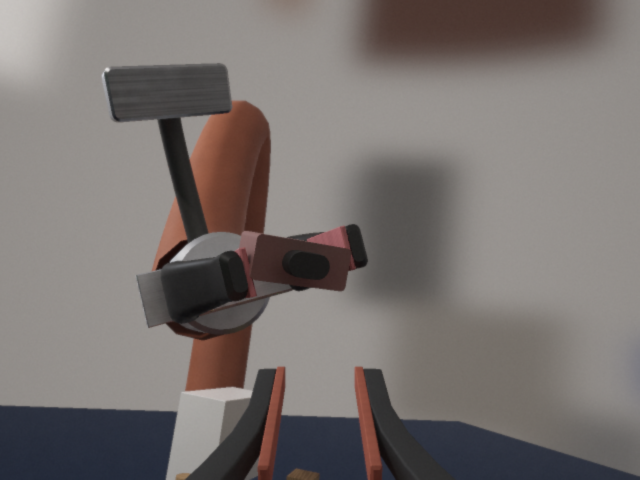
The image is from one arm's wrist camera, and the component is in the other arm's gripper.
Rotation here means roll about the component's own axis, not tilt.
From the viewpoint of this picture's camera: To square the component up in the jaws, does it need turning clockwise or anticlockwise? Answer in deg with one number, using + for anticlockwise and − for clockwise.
21

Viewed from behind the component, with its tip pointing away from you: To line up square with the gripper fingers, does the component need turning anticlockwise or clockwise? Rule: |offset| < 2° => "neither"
Clockwise

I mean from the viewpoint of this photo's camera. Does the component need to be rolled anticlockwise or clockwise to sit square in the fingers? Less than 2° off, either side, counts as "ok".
Anticlockwise

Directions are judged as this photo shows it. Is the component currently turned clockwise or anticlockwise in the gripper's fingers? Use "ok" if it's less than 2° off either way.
Clockwise
